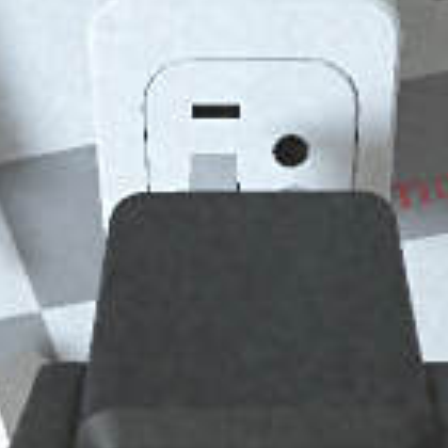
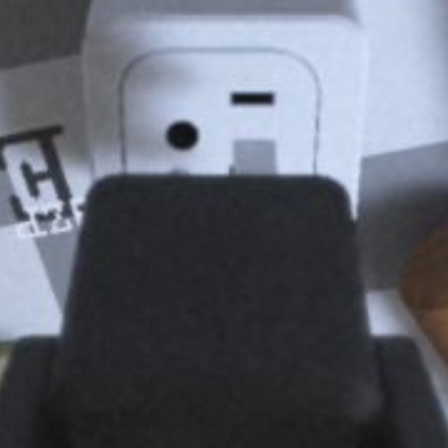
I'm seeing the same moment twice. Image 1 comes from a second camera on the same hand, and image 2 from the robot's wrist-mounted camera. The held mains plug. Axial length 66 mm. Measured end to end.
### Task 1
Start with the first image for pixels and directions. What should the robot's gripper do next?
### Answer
It's lined up and straight, so push it straight in.
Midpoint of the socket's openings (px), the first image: (251, 151)
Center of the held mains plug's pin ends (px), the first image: (251, 197)
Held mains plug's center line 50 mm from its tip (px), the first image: (255, 424)
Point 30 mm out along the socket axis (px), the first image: (251, 259)
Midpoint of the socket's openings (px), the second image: (219, 135)
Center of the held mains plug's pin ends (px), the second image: (218, 180)
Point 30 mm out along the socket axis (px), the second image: (219, 235)
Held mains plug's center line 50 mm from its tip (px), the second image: (215, 390)
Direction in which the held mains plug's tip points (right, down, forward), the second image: [0.01, -0.63, 0.78]
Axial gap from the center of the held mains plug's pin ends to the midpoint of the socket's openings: 14.2 mm
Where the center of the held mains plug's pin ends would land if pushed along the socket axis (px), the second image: (218, 136)
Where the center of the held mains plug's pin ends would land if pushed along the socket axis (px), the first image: (251, 150)
